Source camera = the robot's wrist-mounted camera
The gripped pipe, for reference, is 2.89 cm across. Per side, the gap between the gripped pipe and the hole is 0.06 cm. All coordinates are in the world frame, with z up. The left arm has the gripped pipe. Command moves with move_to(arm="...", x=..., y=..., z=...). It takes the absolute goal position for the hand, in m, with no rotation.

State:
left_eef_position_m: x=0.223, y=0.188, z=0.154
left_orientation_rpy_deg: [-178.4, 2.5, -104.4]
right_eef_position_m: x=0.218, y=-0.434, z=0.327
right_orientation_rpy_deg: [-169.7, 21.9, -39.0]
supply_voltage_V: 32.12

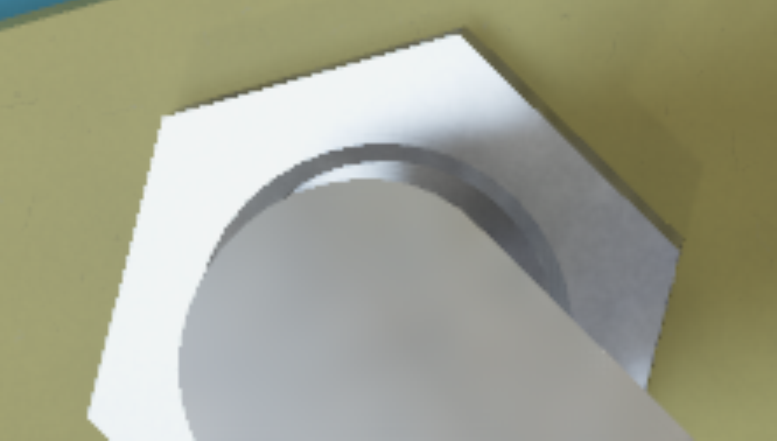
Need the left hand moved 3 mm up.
move_to(arm="left", x=0.223, y=0.188, z=0.157)
